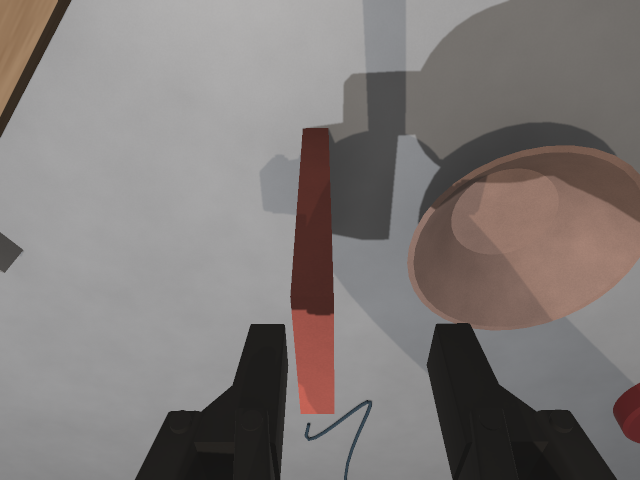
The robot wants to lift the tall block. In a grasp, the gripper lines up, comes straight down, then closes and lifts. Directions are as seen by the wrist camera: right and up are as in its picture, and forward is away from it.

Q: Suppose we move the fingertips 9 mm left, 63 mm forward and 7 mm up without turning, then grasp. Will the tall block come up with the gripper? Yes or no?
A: Yes
